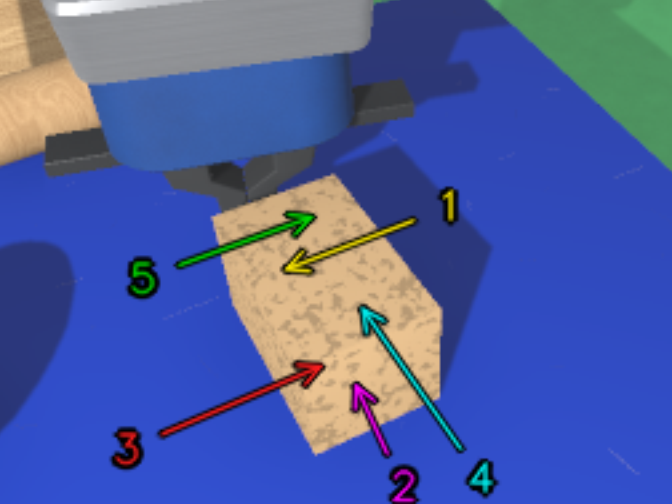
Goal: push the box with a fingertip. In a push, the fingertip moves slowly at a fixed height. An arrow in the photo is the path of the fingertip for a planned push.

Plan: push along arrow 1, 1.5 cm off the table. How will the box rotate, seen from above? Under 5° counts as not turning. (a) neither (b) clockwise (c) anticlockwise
c
